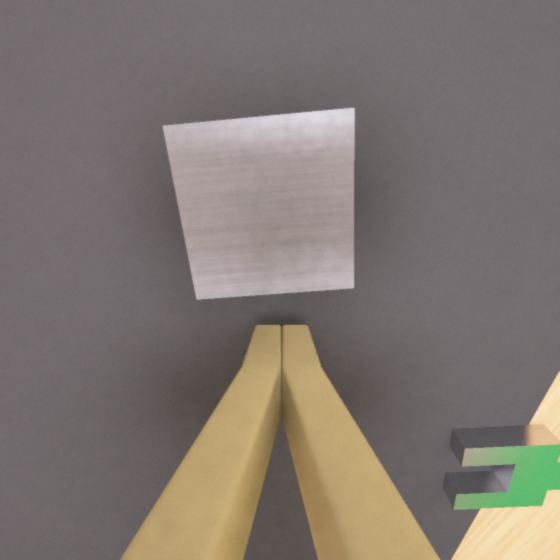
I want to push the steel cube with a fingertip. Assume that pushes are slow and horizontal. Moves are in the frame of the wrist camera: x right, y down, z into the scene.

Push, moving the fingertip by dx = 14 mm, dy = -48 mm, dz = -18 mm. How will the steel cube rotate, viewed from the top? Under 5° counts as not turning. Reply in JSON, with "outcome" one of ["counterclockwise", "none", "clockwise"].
{"outcome": "counterclockwise"}

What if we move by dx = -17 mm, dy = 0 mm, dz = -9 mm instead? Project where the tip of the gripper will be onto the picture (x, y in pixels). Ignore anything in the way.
[232, 355]

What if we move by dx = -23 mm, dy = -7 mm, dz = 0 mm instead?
[218, 331]

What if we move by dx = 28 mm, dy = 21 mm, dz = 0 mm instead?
[356, 407]
